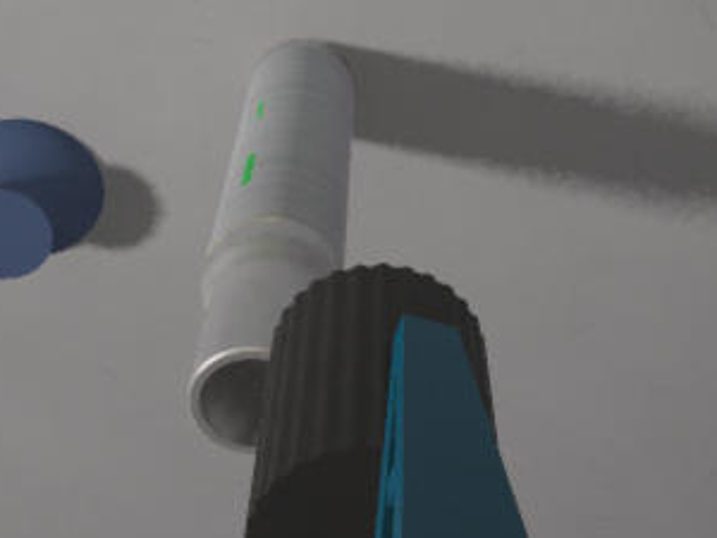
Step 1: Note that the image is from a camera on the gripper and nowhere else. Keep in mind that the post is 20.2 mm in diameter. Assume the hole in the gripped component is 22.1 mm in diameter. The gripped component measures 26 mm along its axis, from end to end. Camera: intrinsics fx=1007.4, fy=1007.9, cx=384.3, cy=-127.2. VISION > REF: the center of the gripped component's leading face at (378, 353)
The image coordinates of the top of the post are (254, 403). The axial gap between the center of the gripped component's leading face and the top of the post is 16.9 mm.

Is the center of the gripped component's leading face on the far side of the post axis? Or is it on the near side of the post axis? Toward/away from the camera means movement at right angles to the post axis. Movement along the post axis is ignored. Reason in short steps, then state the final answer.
Leading end at (378, 353), post at (254, 403)
Gap along the axis ≈ 16.9 mm
Pushed straight on, it lands at (379, 264)
Its miss has a component of 148.7 px to the near side
Scale that way ≈ 5.61 px/mm
Offset = 148.7 / 5.61 = 26.5 mm
Answer: Near side

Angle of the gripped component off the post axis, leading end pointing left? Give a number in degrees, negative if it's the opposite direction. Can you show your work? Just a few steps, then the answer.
Leading end at (378, 353)
20 mm back along its center line: (377, 493)
If it were straight, that would be at (377, 493)
The difference has a component of 0.0 px left
At about 9.3 px/mm, that's 0.0 / 9.3 = 0.0 mm
Its back end leans asin(0.0 / 20) = 0° that way
Answer: 0
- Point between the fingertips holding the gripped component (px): (384, 435)
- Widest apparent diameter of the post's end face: 129 px
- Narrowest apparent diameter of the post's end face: 103 px
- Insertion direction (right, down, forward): [0.00, -0.30, 0.96]
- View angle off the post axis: 45°
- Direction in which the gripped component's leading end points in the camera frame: [0.00, -0.30, 0.96]
